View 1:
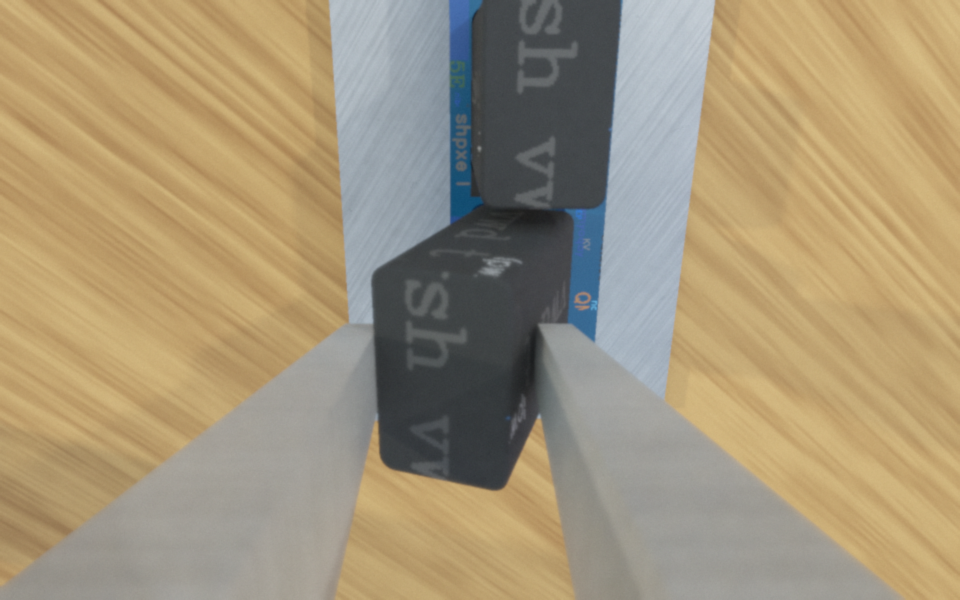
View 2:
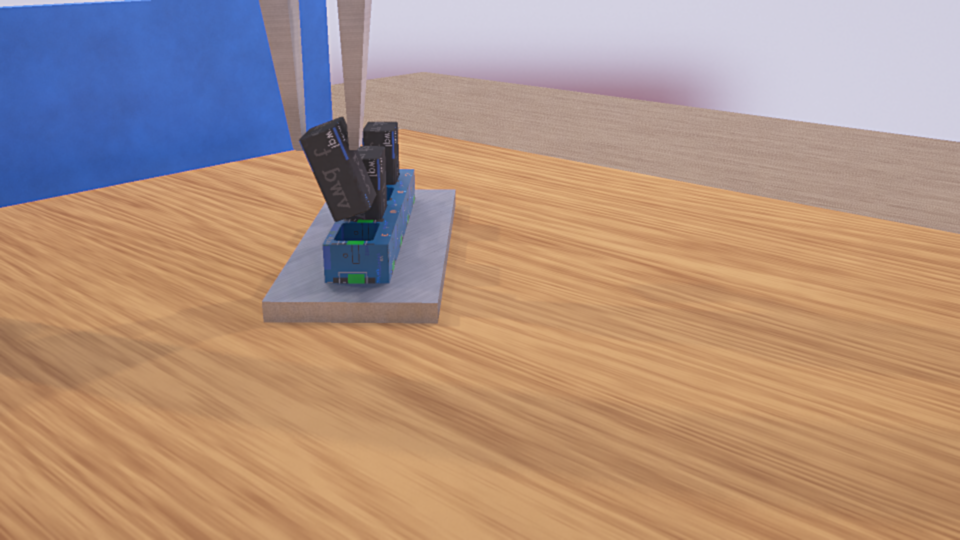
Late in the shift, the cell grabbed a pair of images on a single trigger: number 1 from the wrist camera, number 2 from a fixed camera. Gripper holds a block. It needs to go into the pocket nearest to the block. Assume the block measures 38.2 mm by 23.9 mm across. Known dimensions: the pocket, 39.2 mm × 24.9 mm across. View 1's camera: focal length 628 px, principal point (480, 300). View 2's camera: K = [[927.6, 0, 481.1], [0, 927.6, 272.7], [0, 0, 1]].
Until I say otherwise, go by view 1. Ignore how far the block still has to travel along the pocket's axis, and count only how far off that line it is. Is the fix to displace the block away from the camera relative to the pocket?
Yes
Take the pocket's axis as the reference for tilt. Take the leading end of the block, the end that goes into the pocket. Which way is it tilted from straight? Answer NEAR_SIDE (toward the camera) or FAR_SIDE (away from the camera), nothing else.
FAR_SIDE
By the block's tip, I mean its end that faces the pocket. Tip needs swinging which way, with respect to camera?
Toward the camera.
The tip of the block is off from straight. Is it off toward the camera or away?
away
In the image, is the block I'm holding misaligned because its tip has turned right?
Yes
